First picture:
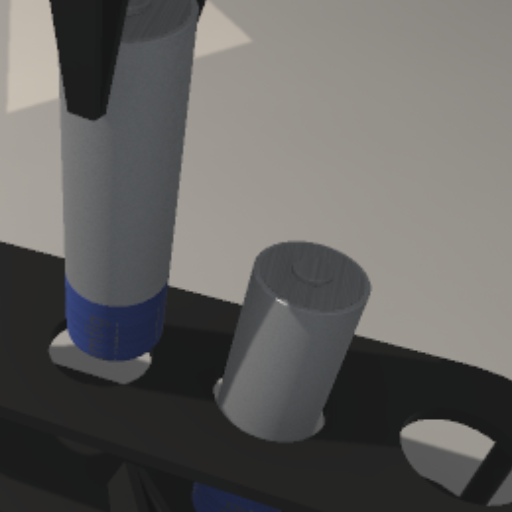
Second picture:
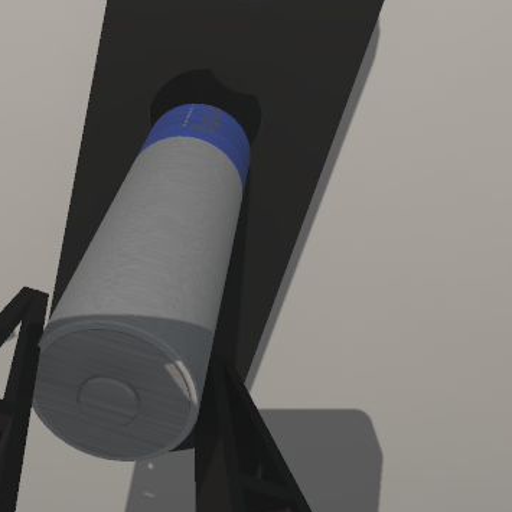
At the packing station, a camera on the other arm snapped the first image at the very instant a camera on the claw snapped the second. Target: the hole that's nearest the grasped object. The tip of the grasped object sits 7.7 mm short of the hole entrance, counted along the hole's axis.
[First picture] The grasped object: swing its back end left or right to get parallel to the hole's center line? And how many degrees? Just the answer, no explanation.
3° right
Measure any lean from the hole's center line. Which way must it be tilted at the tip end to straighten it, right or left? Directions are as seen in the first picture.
left
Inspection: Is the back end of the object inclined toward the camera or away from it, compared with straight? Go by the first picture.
The back end is inclined 7° toward the camera.
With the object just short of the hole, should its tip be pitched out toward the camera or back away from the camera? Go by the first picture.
Out toward the camera
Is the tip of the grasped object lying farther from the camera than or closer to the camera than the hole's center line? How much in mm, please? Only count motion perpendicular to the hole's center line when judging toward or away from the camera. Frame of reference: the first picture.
1.0 mm closer
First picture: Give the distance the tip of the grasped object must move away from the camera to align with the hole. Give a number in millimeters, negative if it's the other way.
+1.0
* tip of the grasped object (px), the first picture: (114, 324)
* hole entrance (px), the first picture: (100, 347)
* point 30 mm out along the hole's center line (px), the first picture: (114, 226)
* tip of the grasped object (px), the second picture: (198, 152)
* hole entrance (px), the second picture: (205, 123)
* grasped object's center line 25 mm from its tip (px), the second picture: (174, 217)
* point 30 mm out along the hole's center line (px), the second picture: (202, 205)
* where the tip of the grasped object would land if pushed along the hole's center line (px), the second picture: (199, 134)
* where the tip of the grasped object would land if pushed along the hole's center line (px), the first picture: (111, 352)
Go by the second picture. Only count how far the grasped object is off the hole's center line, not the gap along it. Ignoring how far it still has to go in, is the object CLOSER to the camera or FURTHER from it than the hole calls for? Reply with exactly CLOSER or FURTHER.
FURTHER
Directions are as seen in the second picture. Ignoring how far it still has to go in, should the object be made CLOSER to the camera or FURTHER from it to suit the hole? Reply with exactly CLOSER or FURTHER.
CLOSER
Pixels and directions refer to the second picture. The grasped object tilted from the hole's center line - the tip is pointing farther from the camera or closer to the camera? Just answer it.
farther
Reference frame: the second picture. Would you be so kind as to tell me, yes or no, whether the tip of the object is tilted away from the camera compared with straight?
Yes
